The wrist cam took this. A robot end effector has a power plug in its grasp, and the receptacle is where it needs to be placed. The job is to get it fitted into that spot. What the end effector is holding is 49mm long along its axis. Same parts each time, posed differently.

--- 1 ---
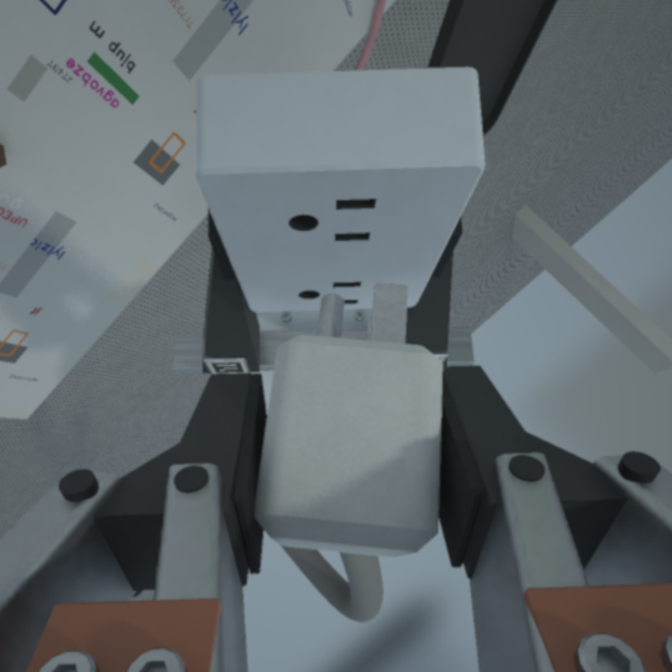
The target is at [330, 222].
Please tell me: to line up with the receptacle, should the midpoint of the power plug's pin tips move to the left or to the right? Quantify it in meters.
0.006 m left
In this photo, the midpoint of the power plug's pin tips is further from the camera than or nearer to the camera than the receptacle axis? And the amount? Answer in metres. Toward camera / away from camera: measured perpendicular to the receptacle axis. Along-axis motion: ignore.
0.004 m nearer
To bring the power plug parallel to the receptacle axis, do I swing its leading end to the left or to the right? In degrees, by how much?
7° left

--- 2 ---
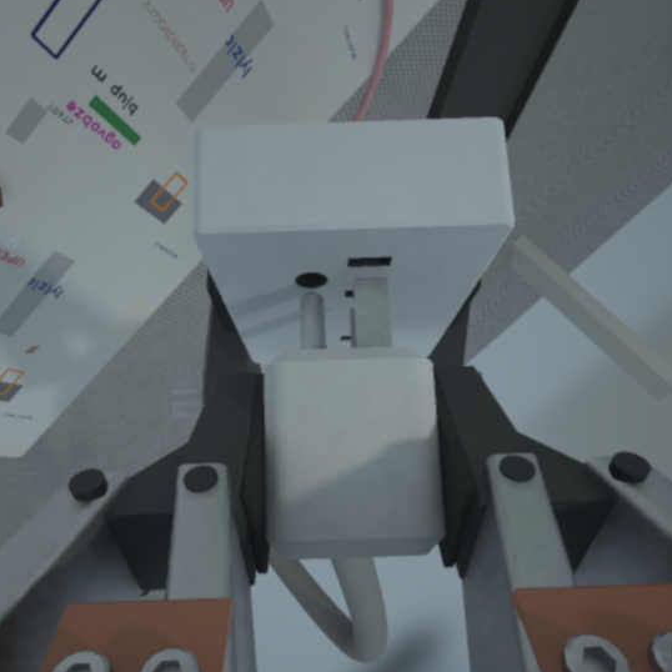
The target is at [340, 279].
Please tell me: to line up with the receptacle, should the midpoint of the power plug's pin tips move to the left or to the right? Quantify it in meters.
0.000 m
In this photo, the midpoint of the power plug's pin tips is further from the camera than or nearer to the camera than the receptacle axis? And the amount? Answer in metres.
0.000 m
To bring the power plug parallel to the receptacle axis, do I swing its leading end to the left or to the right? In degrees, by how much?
0°

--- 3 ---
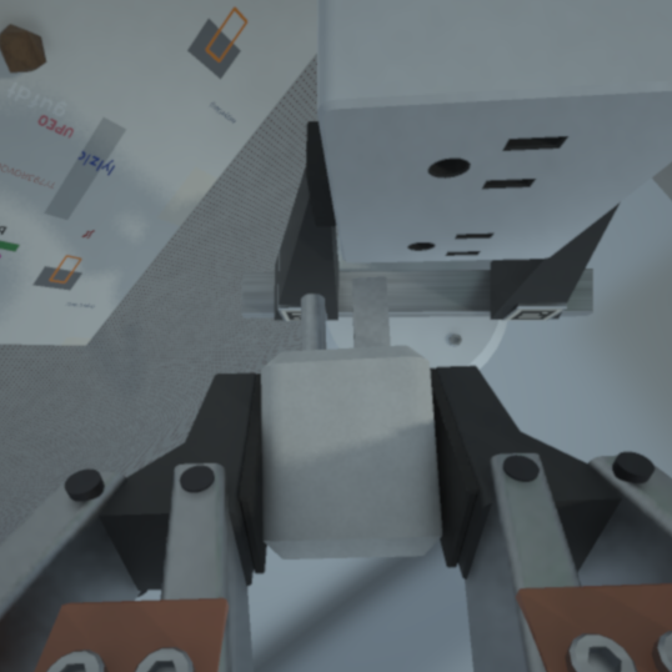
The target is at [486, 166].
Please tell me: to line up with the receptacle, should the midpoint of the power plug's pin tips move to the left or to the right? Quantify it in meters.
0.025 m right
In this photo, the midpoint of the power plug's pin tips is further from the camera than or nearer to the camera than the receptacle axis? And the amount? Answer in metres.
0.014 m further
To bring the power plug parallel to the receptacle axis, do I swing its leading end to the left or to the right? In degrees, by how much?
4° right

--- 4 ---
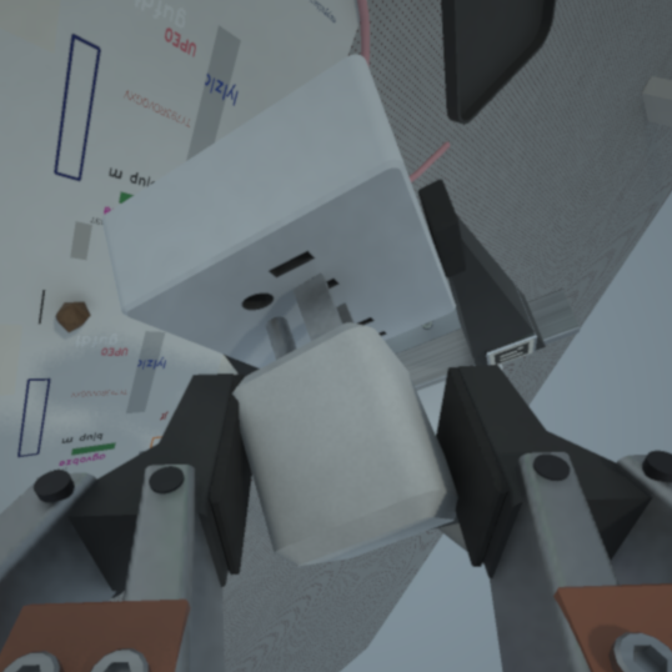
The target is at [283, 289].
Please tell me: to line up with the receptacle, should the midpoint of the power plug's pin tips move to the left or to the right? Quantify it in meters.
0.002 m left
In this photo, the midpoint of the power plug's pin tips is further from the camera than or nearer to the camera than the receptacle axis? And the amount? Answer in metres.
0.006 m further
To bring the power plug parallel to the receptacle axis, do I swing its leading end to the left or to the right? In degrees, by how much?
3° right

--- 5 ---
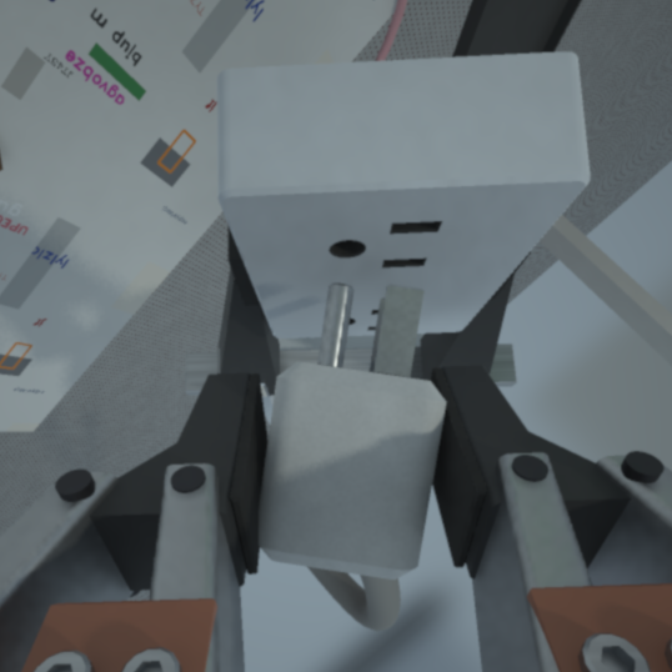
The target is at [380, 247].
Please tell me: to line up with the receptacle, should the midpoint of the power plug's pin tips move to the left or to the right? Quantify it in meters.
0.002 m right
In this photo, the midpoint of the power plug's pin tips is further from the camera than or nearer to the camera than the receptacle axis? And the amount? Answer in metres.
0.004 m further
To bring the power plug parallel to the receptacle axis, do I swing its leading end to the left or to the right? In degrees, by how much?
12° left

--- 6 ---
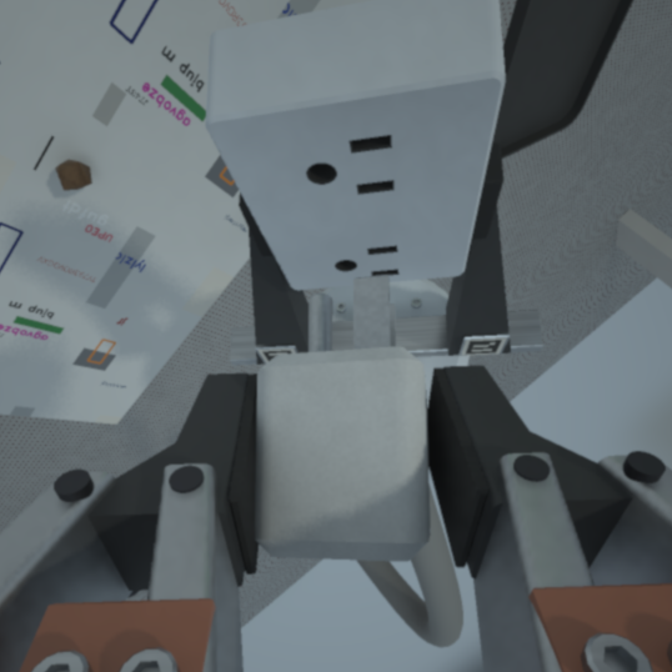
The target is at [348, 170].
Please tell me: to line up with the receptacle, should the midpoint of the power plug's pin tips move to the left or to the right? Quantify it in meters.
0.000 m
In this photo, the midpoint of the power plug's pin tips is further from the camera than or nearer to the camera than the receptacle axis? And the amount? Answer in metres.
0.002 m nearer
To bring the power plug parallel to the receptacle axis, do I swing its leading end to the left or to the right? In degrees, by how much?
0°

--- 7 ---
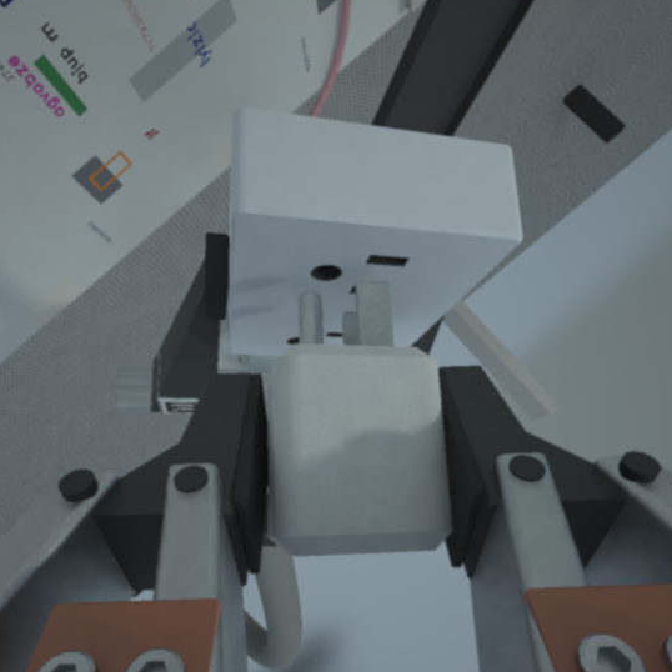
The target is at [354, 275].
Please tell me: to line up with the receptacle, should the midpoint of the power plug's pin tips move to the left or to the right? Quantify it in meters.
0.003 m right
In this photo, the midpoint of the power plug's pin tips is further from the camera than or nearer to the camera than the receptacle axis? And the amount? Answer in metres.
0.003 m nearer
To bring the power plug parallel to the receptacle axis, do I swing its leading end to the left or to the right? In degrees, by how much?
0°
